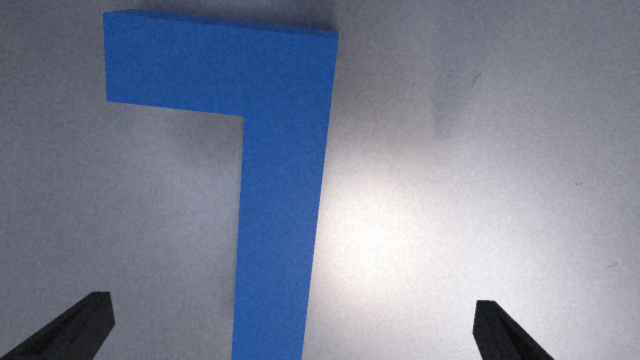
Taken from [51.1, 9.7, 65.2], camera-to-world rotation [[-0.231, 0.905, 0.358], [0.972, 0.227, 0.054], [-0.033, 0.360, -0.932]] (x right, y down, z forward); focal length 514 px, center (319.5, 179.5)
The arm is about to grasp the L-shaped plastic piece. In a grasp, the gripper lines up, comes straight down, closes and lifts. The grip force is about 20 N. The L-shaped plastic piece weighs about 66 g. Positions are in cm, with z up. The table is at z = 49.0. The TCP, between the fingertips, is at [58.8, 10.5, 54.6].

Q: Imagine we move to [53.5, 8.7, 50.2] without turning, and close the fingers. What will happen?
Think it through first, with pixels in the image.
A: Open fingertips: [128, 55] and [438, 58]
Their height above the table: 1.2 cm
Way in: a finger hits the L-shaped plastic piece at [118, 75].
Answer: A finger hits the L-shaped plastic piece on the way in.

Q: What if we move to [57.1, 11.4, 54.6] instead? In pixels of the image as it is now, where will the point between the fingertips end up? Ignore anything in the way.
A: [345, 263]

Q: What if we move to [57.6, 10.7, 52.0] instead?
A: [316, 226]

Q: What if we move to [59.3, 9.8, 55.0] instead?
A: [259, 333]

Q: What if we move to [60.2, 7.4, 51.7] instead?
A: [191, 272]

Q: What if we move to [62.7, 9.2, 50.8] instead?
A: [239, 331]
